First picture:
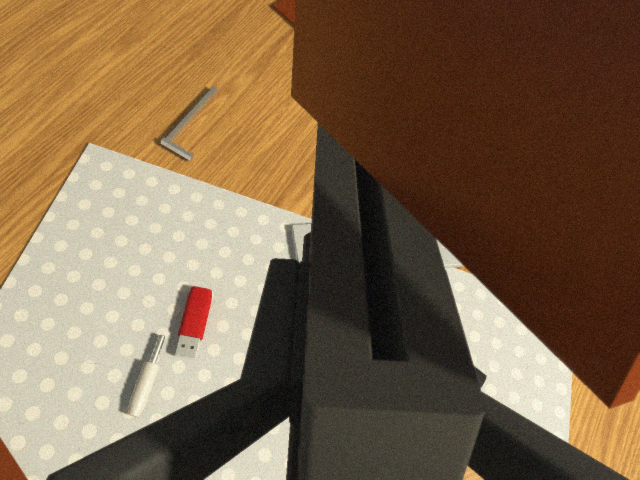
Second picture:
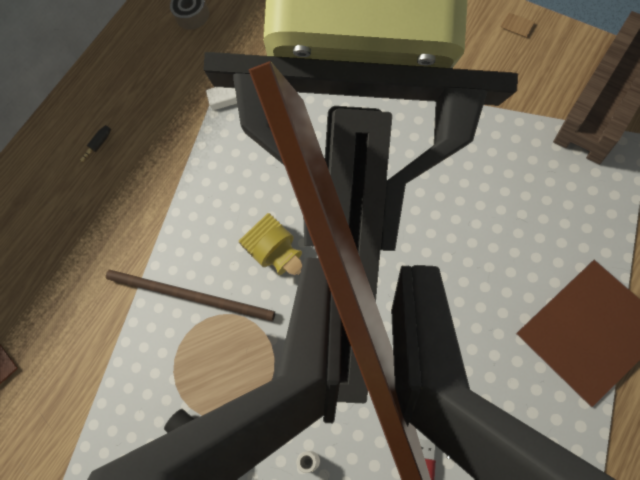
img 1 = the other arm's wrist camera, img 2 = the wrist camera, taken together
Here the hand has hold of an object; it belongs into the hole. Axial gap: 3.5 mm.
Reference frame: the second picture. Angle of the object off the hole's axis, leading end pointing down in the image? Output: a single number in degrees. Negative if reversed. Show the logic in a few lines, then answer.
Leading end at (344, 230)
50 mm back along its center line: (353, 281)
If it were straight, that would be at (356, 286)
The difference has a component of 4.6 px up in the image
At about 5.67 px/mm, that's 4.6 / 5.67 = 0.8 mm
Its back end leans asin(0.8 / 50) = 1° that way, so its leading end points down in the image
Answer: 1
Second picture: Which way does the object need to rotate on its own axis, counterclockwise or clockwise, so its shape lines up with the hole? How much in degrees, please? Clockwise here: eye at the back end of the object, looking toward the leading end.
Clockwise, 24°
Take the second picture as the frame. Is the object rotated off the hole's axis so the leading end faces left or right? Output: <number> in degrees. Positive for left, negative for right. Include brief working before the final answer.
Leading end at (344, 230)
50 mm back along its center line: (353, 281)
If it were straight, that would be at (356, 286)
The difference has a component of 3.5 px left
At about 5.89 px/mm, that's 3.5 / 5.89 = 0.6 mm
Its back end leans asin(0.6 / 50) = 1° that way, so its leading end points right
Answer: -1
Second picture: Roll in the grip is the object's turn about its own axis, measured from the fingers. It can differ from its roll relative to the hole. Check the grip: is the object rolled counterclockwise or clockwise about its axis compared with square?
Counterclockwise
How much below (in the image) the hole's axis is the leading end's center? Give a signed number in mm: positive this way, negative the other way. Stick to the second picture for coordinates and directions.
-9.9
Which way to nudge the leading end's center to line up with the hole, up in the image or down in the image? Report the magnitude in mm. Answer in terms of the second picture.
Down, 9.9 mm
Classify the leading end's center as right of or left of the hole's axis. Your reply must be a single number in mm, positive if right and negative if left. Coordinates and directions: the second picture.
-2.1
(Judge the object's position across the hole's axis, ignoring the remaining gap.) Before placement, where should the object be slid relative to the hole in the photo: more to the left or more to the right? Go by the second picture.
It should be slid more to the right.
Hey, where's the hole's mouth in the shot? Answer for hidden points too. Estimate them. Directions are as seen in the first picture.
(368, 181)
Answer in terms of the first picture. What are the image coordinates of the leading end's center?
(398, 193)
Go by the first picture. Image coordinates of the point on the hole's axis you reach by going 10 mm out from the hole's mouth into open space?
(376, 111)
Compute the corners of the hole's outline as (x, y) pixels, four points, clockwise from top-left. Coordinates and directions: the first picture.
(349, 99), (365, 100), (407, 359), (372, 357)
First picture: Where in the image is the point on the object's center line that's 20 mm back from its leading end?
(428, 19)
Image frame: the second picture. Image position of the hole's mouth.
(351, 264)
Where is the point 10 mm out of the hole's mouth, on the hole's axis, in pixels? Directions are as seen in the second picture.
(354, 274)
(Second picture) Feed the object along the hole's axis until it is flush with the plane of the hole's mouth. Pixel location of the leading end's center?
(344, 227)
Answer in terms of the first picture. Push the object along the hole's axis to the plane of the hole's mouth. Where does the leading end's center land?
(394, 218)
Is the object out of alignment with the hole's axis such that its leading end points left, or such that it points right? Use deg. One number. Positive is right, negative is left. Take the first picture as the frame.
-1
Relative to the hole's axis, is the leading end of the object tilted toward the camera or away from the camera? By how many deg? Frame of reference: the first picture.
Away, 1°
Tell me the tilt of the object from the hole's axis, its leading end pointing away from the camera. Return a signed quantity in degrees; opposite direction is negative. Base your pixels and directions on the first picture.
1
